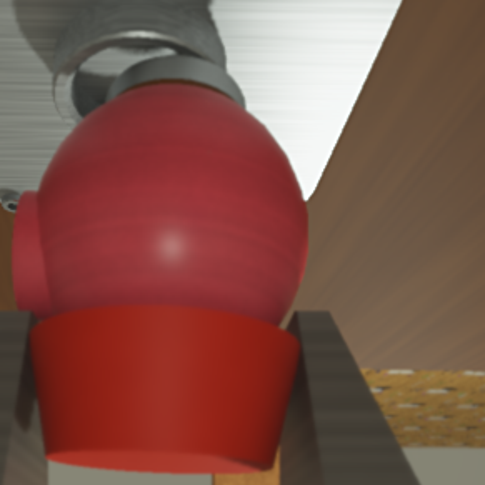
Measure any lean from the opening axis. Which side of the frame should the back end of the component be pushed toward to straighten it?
Right
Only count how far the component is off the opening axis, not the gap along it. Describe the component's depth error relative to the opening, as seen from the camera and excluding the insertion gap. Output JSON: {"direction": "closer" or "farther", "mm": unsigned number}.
{"direction": "closer", "mm": 1.5}
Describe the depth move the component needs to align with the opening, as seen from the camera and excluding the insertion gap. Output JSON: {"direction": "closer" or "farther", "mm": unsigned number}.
{"direction": "farther", "mm": 1.5}
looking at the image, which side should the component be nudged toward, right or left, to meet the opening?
left
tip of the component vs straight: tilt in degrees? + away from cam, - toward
-2°
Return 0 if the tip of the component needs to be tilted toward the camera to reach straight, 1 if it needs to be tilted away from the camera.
1
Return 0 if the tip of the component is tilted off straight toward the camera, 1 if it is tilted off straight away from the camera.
0
